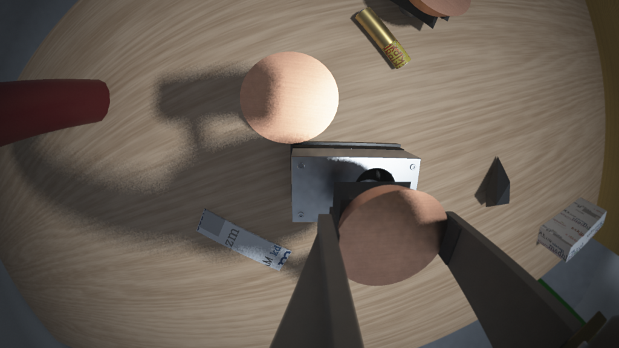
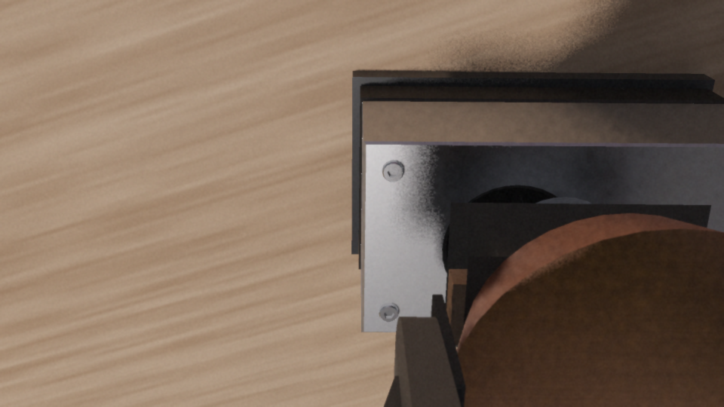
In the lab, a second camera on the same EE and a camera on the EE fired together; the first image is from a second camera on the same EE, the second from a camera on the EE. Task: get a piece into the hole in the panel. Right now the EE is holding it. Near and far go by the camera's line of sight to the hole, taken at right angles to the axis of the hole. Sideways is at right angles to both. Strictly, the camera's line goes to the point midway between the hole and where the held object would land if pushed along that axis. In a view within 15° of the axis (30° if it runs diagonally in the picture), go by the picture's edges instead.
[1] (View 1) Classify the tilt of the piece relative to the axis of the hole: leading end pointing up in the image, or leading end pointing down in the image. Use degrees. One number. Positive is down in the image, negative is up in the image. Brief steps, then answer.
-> Leading end at (364, 193)
50 mm back along its center line: (393, 241)
If it were straight, that would be at (393, 236)
The difference has a component of 5.7 px down in the image
At about 2.07 px/mm, that's 5.7 / 2.07 = 2.8 mm
Its tail end leans asin(2.8 / 50) = 3° that way, so its leading end points up in the image
Answer: -3
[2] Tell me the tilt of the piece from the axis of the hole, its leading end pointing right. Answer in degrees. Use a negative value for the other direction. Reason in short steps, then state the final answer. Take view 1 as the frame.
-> Leading end at (364, 193)
50 mm back along its center line: (393, 241)
If it were straight, that would be at (393, 236)
The difference has a component of 0.9 px right
At about 2.19 px/mm, that's 0.9 / 2.19 = 0.4 mm
Its tail end leans asin(0.4 / 50) = 0° that way
Answer: 0
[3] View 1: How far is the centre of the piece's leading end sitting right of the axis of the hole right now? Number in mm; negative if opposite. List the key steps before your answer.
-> Leading end at (364, 193), hole at (375, 189)
Gap along the axis ≈ 1.3 mm
Pushed straight in, it lands at (364, 193)
Its miss has a component of 10.8 px left
Scale that way ≈ 1.56 px/mm
Offset = 10.8 / 1.56 = 6.9 mm
Answer: -6.9
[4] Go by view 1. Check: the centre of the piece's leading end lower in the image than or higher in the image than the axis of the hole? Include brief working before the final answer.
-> Leading end at (364, 193), hole at (375, 189)
Gap along the axis ≈ 1.3 mm
Pushed straight in, it lands at (364, 193)
Its miss has a component of 3.6 px down in the image
Scale that way ≈ 1.55 px/mm
Offset = 3.6 / 1.55 = 2.3 mm
Answer: Lower
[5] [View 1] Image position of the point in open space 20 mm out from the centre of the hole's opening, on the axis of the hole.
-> (385, 201)
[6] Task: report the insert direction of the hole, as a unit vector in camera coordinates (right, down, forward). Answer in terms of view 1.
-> [-0.02, -0.29, 0.96]
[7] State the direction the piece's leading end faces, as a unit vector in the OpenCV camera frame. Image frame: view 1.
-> [-0.03, -0.34, 0.94]
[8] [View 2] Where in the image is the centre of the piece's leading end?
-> (549, 241)
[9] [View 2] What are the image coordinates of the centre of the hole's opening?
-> (511, 249)
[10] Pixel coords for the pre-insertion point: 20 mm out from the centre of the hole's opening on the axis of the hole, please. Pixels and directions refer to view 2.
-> (534, 303)
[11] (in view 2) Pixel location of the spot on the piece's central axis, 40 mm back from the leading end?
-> (618, 356)
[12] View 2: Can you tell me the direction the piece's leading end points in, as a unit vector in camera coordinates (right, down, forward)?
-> [0.00, -0.36, 0.93]
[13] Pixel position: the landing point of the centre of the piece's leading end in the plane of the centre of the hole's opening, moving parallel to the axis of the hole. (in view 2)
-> (547, 238)
